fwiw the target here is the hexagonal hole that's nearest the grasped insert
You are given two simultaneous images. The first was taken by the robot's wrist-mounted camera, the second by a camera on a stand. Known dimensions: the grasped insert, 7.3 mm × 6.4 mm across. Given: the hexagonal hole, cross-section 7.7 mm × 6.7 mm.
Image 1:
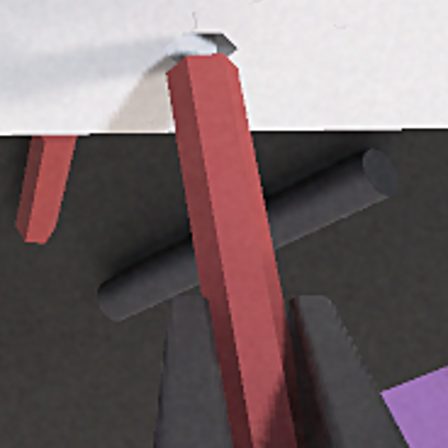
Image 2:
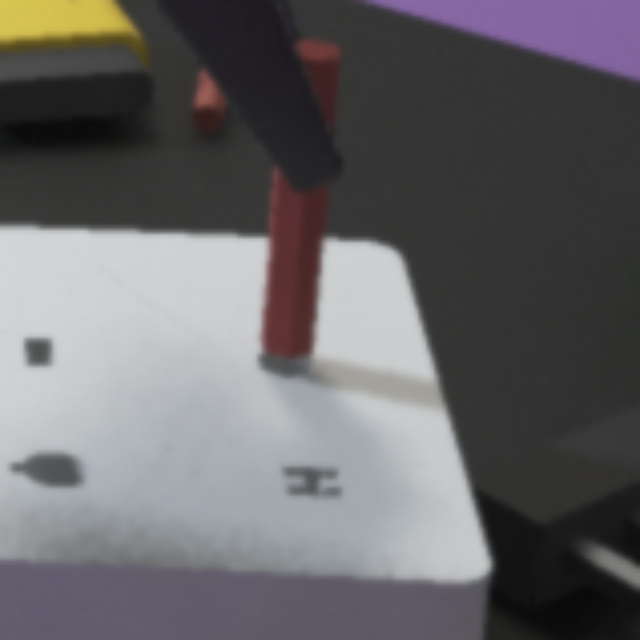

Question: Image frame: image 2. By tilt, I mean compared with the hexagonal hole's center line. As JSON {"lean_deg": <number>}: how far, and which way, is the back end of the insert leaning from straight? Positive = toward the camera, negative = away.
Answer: {"lean_deg": -5}
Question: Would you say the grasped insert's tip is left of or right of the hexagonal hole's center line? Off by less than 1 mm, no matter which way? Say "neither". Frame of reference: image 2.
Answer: neither
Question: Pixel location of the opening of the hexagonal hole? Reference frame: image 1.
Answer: (200, 49)
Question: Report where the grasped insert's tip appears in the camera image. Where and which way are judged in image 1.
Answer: (201, 70)
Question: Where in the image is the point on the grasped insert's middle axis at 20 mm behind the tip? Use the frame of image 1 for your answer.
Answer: (235, 257)
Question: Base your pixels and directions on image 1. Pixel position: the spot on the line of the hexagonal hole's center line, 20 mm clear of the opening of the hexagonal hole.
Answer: (213, 233)
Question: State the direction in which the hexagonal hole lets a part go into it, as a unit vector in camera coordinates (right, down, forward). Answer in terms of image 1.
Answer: [0.00, -0.81, 0.59]
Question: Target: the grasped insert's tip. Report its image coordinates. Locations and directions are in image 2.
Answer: (286, 346)
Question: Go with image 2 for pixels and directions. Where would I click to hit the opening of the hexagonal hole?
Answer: (285, 363)
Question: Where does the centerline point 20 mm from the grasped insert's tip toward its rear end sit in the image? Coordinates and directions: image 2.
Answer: (299, 201)
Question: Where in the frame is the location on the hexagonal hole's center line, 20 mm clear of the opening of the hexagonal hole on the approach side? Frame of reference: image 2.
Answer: (298, 225)
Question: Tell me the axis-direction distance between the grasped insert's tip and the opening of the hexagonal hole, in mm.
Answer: 2.4
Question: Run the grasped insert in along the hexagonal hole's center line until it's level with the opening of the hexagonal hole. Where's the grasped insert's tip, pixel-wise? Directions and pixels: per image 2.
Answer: (285, 363)
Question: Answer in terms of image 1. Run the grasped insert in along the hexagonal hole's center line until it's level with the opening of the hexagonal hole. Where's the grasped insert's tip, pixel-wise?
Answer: (200, 49)
